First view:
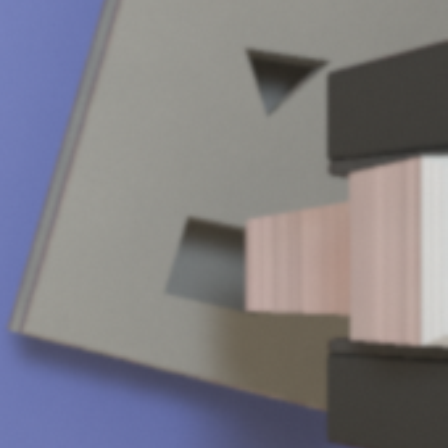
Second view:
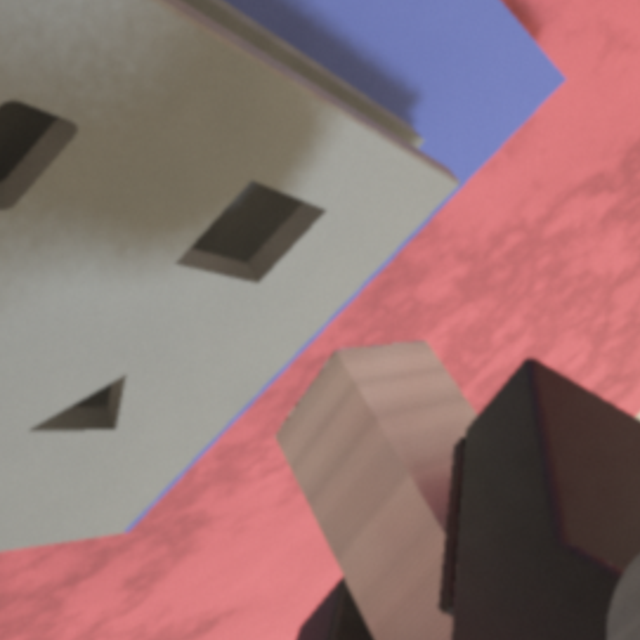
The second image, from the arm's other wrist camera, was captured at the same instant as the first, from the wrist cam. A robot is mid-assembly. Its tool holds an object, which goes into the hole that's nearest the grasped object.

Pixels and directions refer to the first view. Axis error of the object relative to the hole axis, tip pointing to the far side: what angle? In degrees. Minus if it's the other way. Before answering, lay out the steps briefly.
Tip at [298, 265]
20 mm back along its center line: [405, 258]
If it were straight, that would be at [403, 259]
The difference has a component of 1.6 px to the far side
At about 11.67 px/mm, that's 1.6 / 11.67 = 0.1 mm
Its tail end leans asin(0.1 / 20) = 0° that way
=> 0
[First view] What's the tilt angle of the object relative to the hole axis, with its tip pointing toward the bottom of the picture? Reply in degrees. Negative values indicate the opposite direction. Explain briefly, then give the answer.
Tip at [298, 265]
20 mm back along its center line: [405, 258]
If it were straight, that would be at [403, 259]
The difference has a component of 0.5 px toward the top of the picture
At about 9.42 px/mm, that's 0.5 / 9.42 = 0.1 mm
Its tail end leans asin(0.1 / 20) = 0° that way
=> 0
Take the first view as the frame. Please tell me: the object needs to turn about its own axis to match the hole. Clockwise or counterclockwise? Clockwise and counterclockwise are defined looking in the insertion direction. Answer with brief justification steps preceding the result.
Across its tip, its midline runs from [297, 224] to [298, 305]
Matched to the hole, that would run from [310, 225] to [285, 304]
So it's rolled about 15° counterclockwise
=> clockwise
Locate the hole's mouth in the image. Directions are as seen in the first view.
[221, 264]
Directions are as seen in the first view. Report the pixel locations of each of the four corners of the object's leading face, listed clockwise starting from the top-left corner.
[250, 225], [347, 223], [347, 305], [250, 305]
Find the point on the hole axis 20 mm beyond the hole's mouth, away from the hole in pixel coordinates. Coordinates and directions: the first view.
[291, 259]
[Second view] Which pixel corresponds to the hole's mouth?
[255, 235]
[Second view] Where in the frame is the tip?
[350, 381]
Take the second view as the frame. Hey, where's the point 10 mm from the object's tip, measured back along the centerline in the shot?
[401, 467]
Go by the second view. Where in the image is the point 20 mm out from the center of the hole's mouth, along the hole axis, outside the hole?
[335, 371]
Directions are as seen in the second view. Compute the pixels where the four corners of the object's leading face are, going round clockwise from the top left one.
[334, 349], [414, 340], [363, 408], [281, 424]
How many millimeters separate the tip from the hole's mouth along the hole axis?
21.9 mm
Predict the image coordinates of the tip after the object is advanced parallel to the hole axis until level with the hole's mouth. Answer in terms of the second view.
[260, 230]
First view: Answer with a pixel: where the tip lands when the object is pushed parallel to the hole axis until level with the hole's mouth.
[219, 269]
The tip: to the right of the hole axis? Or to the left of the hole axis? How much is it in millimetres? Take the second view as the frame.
0.7 mm right
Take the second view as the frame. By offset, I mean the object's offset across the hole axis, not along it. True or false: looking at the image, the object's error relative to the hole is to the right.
True
